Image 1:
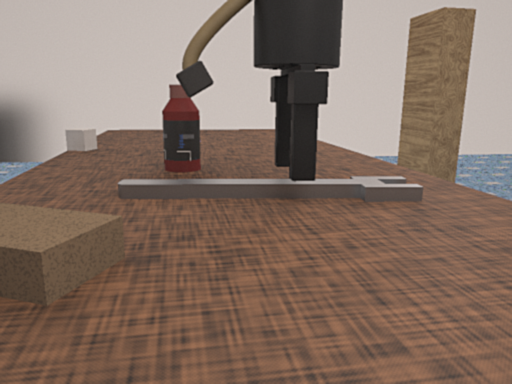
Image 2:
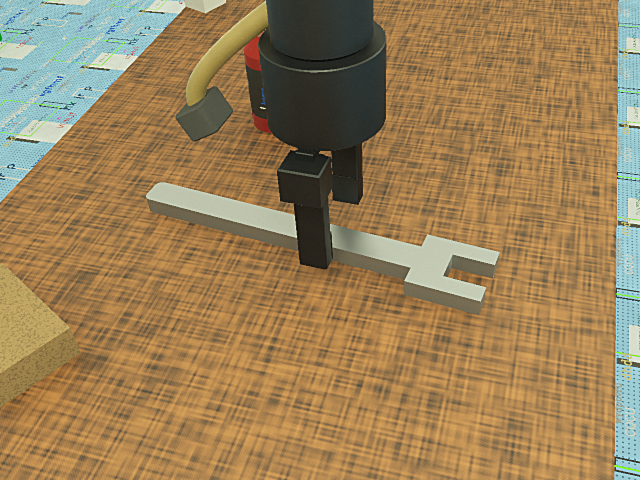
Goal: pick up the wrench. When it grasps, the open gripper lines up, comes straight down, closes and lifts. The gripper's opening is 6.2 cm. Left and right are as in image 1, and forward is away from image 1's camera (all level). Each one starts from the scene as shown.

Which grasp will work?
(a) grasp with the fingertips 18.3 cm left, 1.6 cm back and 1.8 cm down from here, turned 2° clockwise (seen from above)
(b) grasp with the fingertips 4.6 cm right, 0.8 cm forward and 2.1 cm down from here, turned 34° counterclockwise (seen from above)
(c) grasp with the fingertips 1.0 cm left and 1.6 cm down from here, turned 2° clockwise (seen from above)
(c)

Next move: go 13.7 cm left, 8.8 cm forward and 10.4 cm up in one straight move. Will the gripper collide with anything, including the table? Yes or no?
No

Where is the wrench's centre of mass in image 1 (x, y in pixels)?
(281, 188)

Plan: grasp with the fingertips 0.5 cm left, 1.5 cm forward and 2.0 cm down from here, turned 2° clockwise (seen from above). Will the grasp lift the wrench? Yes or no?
Yes

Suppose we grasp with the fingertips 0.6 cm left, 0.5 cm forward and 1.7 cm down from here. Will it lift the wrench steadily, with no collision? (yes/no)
yes

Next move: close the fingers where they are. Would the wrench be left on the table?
Yes

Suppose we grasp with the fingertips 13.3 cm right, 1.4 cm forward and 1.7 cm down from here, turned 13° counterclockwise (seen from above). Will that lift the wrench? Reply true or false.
false

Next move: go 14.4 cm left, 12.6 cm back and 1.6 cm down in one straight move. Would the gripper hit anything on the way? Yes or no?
Yes

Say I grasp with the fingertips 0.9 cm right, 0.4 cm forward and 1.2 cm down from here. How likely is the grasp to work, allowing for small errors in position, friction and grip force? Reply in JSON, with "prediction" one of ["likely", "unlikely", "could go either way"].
{"prediction": "could go either way"}

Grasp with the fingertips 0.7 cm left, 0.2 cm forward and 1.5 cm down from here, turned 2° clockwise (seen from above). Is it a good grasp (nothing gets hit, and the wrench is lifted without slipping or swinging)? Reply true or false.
true
